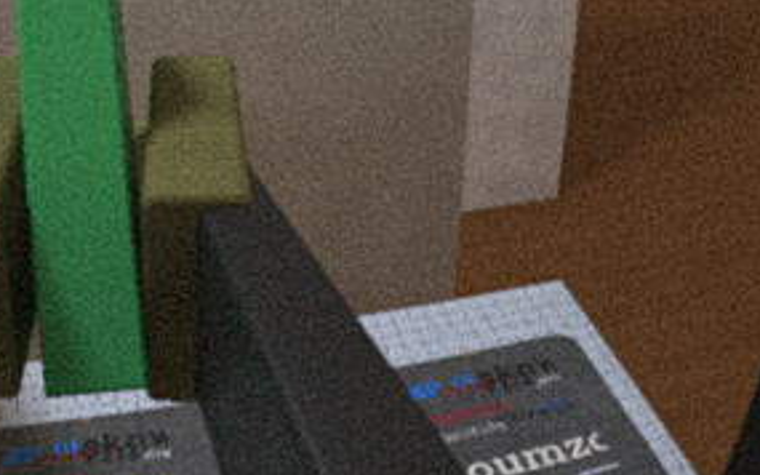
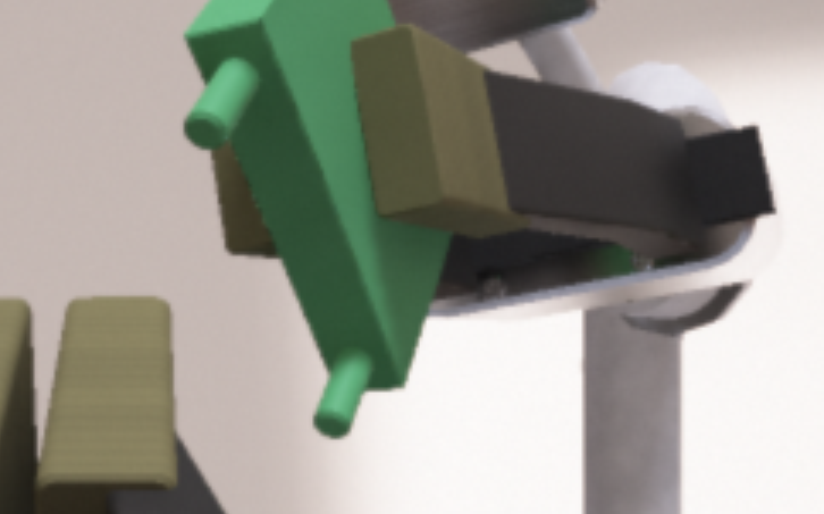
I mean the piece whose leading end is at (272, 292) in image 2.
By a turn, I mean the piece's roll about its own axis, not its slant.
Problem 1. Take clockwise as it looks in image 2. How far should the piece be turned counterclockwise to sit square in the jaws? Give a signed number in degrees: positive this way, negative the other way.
6
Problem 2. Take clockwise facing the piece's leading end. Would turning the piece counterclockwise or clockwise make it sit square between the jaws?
counterclockwise
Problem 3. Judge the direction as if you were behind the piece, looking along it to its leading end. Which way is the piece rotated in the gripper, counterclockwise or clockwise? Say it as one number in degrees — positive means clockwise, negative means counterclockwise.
-6
